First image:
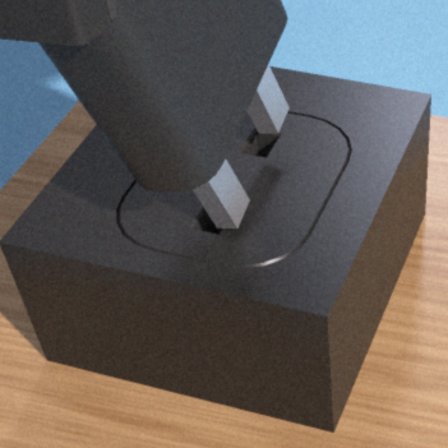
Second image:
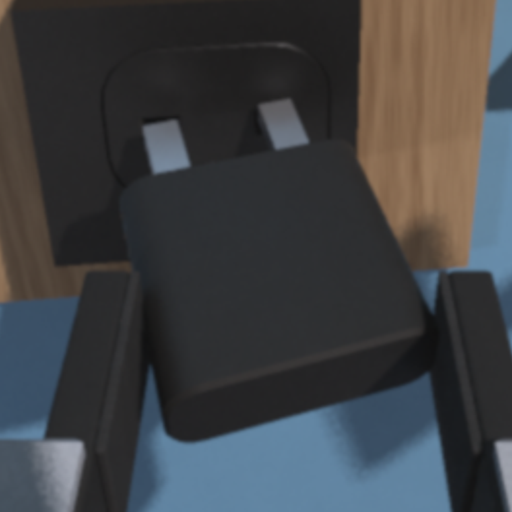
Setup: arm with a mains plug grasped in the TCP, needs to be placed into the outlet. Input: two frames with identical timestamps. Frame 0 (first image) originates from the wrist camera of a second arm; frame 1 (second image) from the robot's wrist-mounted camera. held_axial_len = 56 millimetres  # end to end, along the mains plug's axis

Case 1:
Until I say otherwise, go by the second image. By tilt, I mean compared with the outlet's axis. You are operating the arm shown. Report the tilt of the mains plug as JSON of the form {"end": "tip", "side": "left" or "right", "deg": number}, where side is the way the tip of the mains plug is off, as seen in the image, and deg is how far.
{"end": "tip", "side": "left", "deg": 11}
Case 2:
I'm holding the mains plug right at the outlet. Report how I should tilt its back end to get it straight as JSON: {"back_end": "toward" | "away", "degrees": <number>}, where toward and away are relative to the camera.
{"back_end": "toward", "degrees": 14}
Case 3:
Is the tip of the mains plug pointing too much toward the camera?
Yes
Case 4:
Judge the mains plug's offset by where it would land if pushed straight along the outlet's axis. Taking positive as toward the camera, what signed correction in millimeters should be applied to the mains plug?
-4 mm
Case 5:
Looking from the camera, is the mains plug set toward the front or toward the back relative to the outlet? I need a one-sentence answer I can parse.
It is set toward the front.
